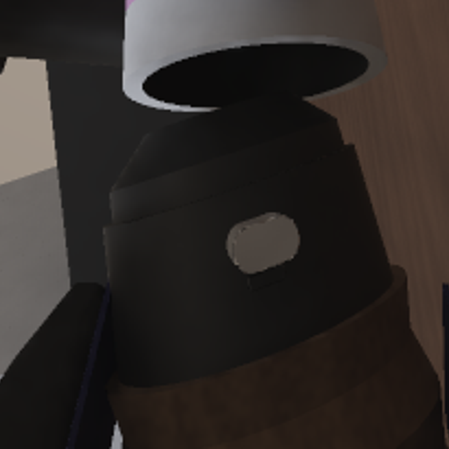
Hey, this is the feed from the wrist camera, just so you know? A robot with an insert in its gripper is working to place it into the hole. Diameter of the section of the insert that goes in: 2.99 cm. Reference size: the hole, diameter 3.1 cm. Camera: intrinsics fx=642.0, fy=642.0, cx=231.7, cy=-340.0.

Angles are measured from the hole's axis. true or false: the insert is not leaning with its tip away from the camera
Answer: true
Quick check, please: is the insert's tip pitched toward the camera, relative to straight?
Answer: Yes
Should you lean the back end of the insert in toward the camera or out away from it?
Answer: toward
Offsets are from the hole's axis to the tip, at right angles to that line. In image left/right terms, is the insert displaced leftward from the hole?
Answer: Yes
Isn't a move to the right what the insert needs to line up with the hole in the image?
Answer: Yes
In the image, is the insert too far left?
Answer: Yes
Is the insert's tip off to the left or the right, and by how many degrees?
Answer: The left, 10°
